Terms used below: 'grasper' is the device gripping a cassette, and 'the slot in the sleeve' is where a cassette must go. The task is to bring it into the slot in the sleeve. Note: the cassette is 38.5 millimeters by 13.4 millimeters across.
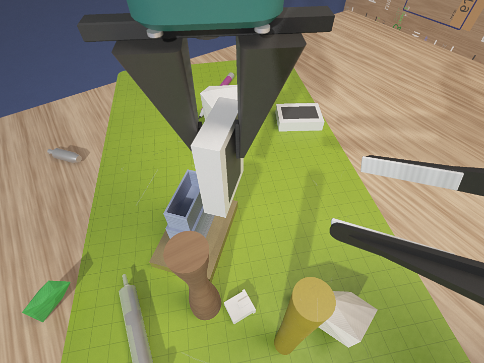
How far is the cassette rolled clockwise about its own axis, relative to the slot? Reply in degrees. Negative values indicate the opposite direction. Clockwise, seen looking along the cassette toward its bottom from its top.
0.0
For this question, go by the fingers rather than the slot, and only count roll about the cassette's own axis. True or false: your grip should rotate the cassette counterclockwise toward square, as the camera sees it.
True
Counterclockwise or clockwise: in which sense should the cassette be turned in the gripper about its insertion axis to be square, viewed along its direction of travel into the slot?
Counterclockwise
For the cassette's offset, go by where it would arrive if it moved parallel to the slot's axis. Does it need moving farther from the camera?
Yes.
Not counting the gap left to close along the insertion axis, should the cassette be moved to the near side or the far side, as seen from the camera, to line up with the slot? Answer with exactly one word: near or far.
far
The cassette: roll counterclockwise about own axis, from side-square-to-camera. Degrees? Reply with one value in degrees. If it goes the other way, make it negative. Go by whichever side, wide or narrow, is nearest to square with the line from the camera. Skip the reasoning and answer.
-21.9
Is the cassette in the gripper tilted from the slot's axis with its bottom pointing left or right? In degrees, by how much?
0.0°
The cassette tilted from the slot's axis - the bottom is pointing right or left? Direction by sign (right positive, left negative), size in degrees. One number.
0.0
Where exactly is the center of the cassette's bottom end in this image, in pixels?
(225, 190)
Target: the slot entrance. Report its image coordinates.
(187, 192)
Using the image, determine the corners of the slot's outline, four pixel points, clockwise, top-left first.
(188, 171), (205, 174), (185, 216), (166, 212)
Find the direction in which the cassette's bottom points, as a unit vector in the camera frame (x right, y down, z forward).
[0.00, 0.63, 0.77]
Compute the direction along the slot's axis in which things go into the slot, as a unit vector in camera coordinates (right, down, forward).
[0.00, 0.63, 0.77]
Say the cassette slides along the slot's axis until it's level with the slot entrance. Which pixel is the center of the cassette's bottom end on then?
(226, 210)
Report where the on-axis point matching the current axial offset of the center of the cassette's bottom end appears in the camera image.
(181, 172)
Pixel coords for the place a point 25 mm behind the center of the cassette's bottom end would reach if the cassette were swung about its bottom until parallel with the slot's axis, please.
(222, 163)
